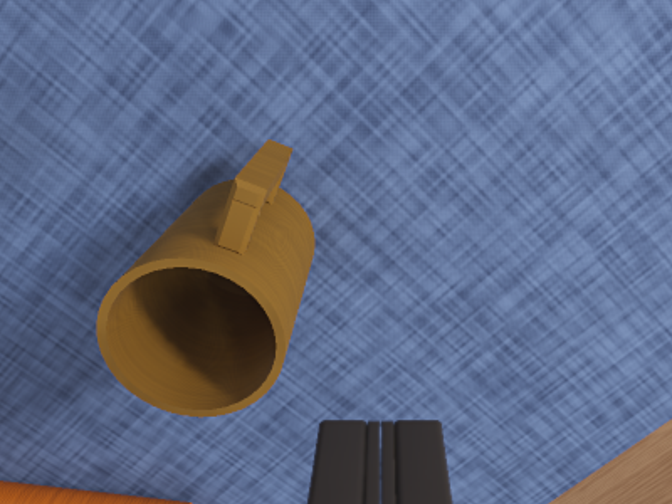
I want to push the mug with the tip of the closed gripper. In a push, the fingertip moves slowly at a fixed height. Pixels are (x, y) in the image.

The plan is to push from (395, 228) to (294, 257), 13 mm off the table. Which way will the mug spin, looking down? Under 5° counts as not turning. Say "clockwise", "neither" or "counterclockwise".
clockwise
